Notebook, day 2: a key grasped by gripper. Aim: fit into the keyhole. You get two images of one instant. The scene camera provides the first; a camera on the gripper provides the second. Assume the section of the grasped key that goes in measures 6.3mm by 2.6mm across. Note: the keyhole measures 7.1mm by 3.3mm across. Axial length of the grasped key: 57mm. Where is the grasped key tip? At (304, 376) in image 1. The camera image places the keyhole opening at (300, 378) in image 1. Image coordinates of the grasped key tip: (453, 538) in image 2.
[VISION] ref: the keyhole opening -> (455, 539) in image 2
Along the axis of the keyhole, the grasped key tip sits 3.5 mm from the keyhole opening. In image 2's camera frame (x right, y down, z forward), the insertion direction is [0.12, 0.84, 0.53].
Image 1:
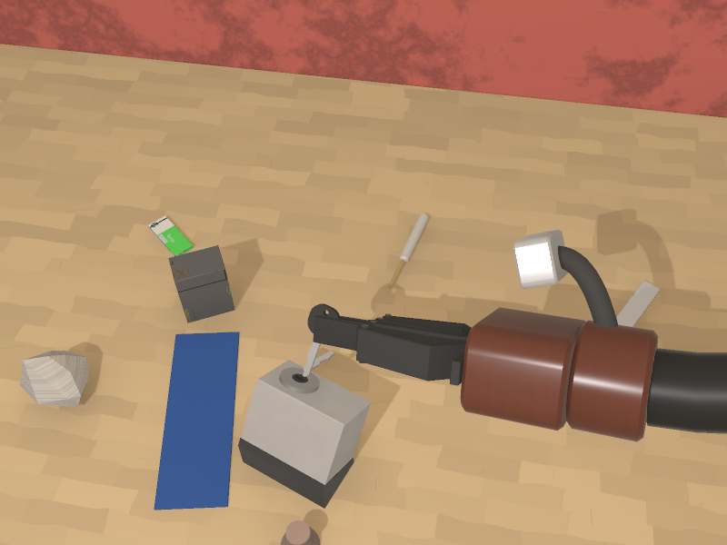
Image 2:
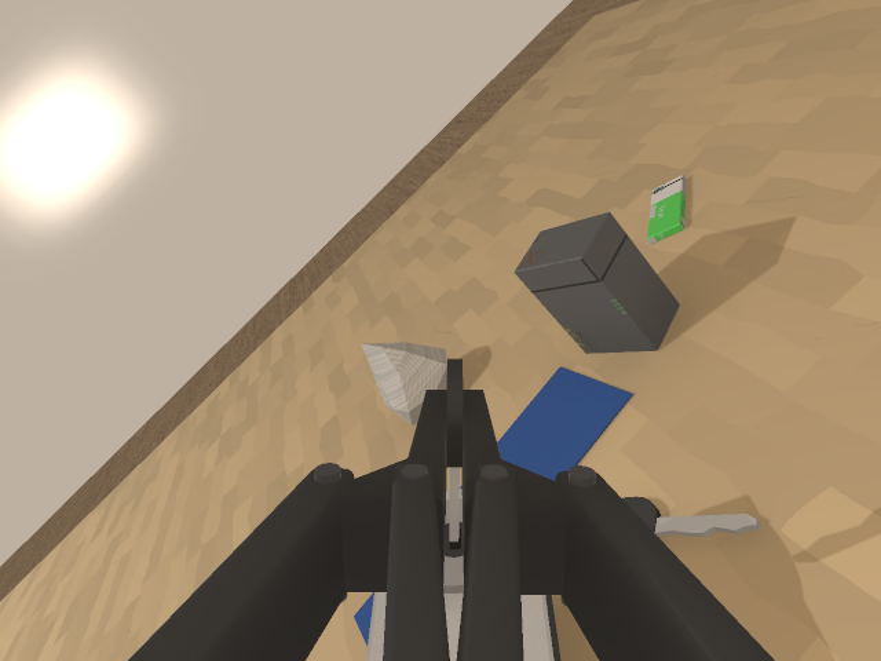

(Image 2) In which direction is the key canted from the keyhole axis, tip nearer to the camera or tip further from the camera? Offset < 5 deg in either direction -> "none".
none
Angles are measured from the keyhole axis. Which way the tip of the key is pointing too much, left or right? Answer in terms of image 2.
It points too much to the left.
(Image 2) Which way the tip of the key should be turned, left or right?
It should be turned to the right.
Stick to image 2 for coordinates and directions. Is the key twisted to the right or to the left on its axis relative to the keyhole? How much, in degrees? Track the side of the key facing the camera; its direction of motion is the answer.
0 deg
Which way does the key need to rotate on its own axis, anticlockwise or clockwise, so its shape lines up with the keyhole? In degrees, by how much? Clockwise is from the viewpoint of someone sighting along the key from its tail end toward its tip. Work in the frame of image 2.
0 deg
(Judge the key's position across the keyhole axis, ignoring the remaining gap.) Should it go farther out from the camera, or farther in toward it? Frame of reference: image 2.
Farther out from the camera, 2.8 mm.
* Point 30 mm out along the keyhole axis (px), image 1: (310, 343)
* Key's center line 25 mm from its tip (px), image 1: (315, 346)
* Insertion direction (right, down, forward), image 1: [-0.27, 0.89, 0.36]
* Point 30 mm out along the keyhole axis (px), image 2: (442, 461)
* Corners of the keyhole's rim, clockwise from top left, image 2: (449, 529), (460, 528), (460, 549), (449, 549)
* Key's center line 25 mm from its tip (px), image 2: (454, 474)
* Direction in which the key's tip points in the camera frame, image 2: [0.01, 0.84, 0.54]
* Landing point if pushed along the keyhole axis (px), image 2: (455, 547)
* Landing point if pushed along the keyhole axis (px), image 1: (303, 380)
